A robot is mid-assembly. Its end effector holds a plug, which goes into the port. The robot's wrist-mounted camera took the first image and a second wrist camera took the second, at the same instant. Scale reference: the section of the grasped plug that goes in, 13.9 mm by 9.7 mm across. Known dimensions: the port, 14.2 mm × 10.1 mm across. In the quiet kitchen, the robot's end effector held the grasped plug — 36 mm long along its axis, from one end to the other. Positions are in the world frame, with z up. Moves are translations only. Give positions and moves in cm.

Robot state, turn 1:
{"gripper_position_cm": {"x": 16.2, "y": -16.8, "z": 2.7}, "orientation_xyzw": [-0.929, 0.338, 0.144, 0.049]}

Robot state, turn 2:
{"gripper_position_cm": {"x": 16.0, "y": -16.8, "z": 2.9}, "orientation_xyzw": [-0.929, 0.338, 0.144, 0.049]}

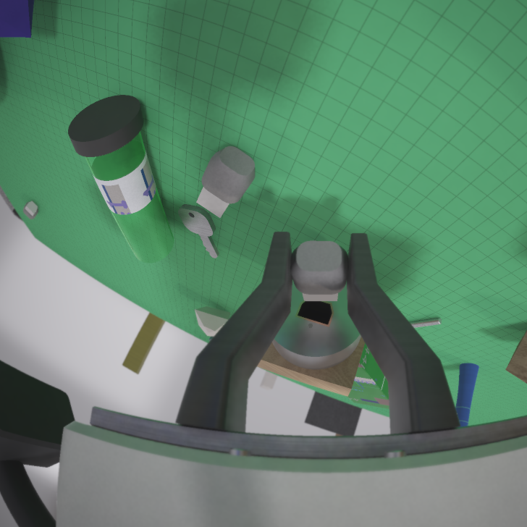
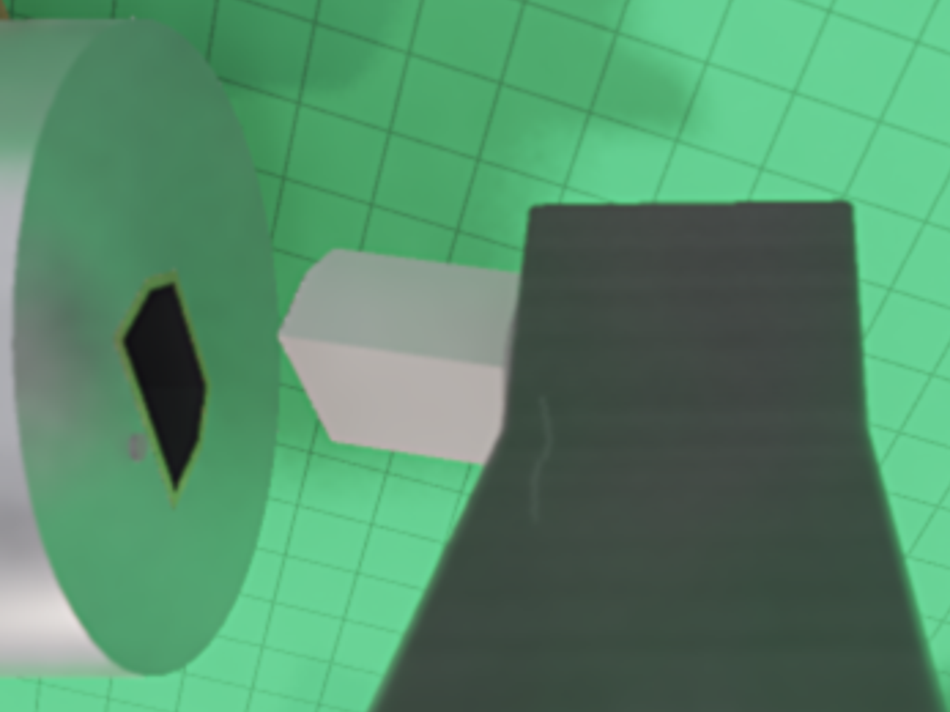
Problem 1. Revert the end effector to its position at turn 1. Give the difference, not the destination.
{"x": 0.2, "y": 0.0, "z": -0.2}
